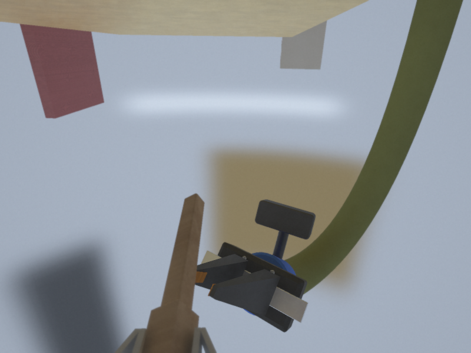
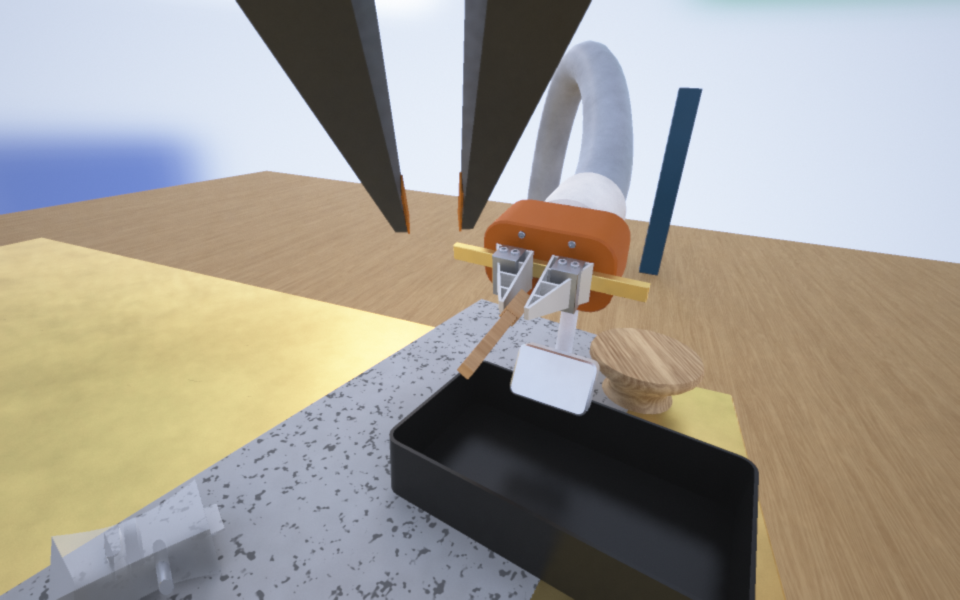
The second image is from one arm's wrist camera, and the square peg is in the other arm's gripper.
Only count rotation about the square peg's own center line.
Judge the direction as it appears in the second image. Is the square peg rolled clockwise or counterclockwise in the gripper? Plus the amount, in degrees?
clockwise, 31°

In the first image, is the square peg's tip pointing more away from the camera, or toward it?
away

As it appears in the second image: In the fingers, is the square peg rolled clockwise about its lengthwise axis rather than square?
yes
